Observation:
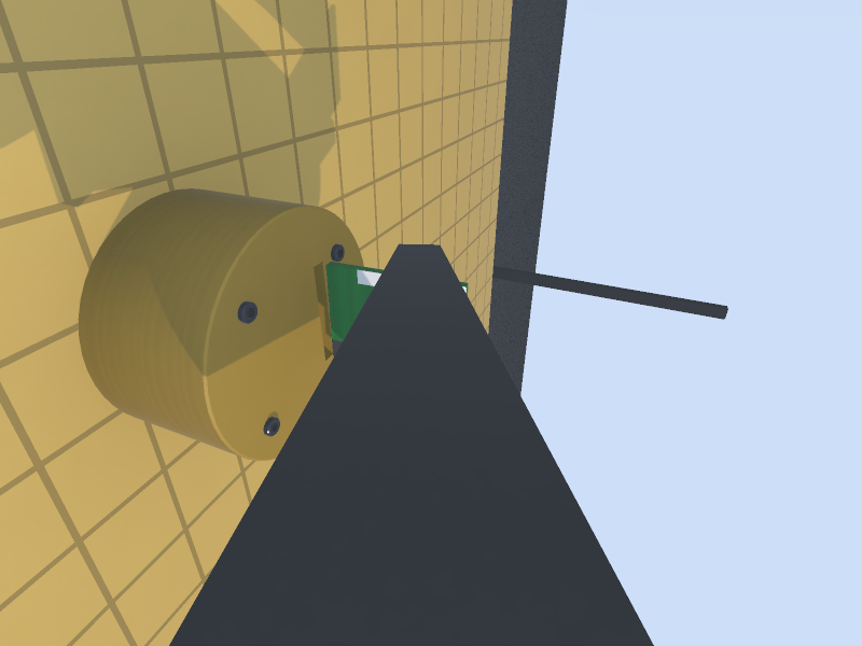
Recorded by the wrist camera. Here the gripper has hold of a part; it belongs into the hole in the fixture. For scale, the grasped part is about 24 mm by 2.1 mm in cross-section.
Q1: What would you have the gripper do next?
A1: Swing the part's tail end 2.2 degrees toward the bottom of the picture and 4.3 degrees toward the viewer, pivoting on its leading end. Turn it 2.3 degrees anticlockwise, as seen from its tail end. Shift the part 0.9 mm toward the bottom of the picture and 1.8 mm away from the viewer. Then slide it straight in.
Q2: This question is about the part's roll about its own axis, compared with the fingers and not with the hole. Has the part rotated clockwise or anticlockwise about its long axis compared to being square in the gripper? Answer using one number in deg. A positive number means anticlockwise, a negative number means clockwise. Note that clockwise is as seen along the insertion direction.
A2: 0.0
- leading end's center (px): (331, 311)
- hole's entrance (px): (324, 313)
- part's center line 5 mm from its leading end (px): (350, 314)
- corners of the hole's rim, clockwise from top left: (313, 267), (322, 261), (333, 353), (325, 360)
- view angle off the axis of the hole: 58.2 degrees
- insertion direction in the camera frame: [-0.92, -0.20, 0.34]
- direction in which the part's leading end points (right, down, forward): [-0.95, -0.17, 0.27]
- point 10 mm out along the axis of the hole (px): (360, 321)
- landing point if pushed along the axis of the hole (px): (321, 308)
